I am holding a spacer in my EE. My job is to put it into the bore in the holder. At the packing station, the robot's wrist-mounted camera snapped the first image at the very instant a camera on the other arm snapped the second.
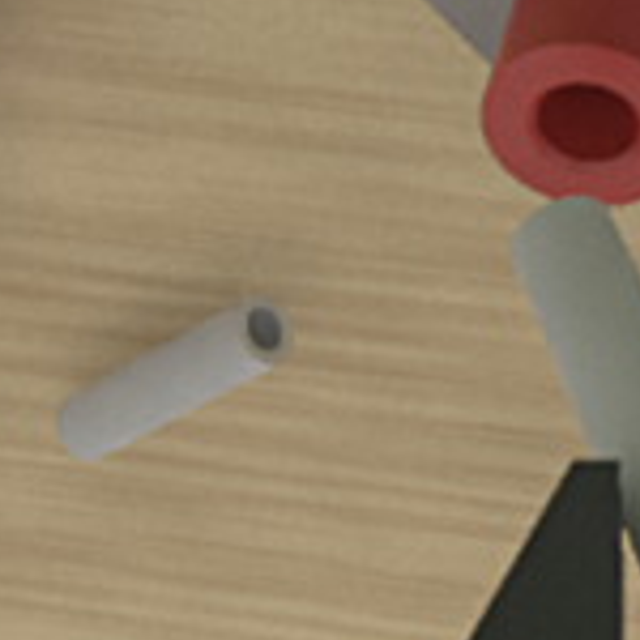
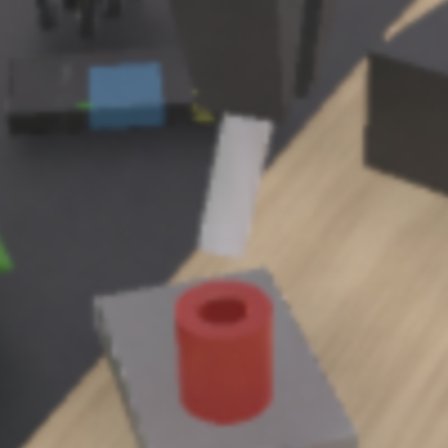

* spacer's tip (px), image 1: (561,236)
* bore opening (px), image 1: (586,128)
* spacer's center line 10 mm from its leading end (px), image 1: (613,352)
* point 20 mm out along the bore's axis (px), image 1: (532,352)
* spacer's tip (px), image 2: (221,251)
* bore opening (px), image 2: (223,308)
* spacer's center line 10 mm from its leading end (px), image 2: (234,185)
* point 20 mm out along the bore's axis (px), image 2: (219,197)
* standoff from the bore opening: 10.5 mm
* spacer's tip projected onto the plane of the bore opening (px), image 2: (223,307)
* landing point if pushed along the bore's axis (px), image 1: (587,127)
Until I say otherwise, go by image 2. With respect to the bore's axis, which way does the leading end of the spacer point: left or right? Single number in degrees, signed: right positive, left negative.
-13
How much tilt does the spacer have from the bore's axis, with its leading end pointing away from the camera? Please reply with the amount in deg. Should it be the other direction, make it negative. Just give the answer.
-25
